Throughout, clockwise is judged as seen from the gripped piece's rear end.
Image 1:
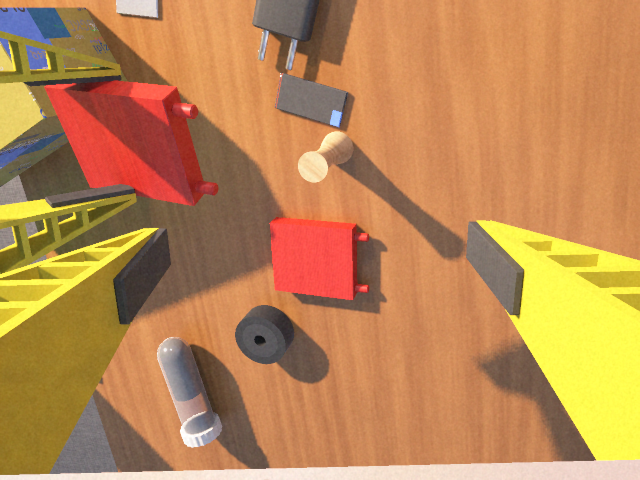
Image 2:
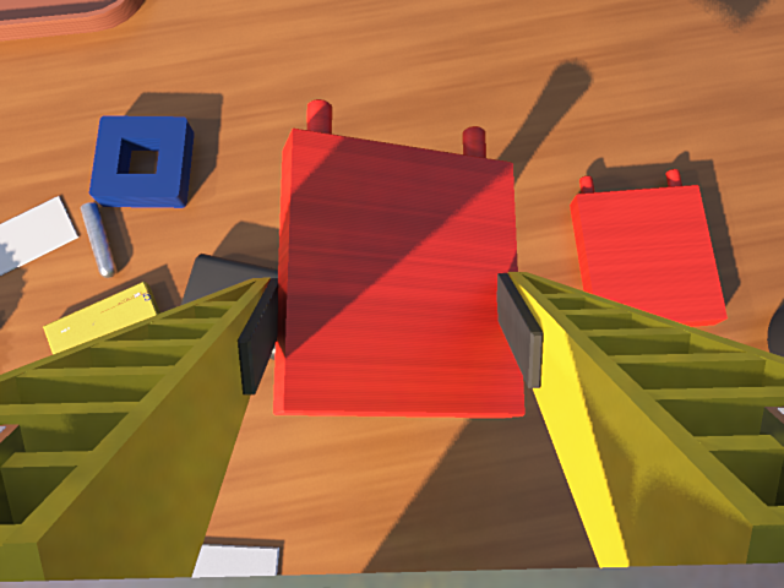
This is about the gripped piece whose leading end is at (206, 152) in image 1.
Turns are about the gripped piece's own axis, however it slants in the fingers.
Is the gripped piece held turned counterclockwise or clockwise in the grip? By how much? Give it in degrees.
clockwise, 20 degrees
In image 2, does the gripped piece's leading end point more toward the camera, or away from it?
away
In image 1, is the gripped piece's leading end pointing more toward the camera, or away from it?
toward
